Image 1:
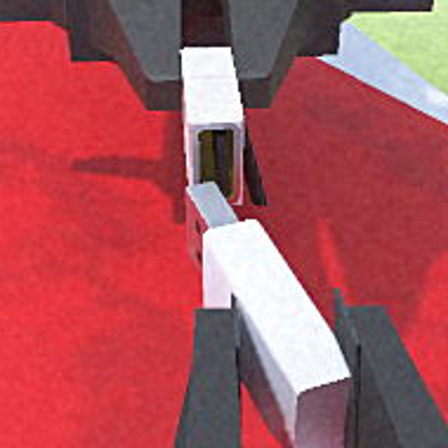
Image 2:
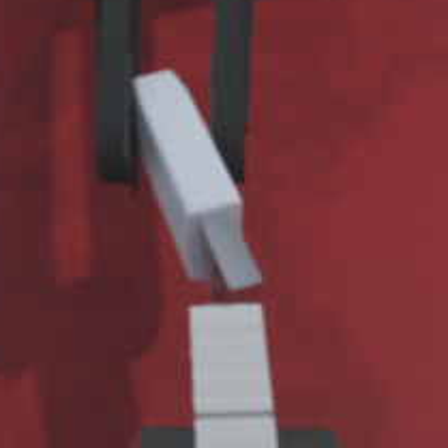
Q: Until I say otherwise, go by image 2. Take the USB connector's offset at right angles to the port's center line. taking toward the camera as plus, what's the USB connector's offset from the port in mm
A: -4.4 mm
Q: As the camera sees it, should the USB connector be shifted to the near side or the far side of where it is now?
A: the near side
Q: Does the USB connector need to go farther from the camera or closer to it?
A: Closer to the camera, by 4.4 mm.
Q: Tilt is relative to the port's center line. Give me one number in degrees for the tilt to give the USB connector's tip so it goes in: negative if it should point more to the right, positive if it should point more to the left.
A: +16°
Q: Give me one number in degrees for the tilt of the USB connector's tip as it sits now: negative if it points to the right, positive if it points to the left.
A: -16°
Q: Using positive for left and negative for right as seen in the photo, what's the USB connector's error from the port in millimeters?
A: -2.9 mm
